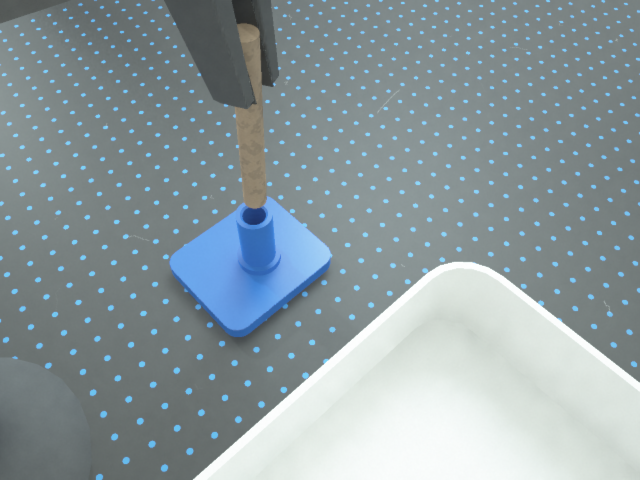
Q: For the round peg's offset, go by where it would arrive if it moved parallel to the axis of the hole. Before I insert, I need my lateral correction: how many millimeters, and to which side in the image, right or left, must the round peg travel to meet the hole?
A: 1.1 mm, left
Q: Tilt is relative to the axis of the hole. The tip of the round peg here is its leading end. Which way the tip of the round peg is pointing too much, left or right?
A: It points too much to the left.
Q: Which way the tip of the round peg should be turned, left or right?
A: It should be turned to the right.
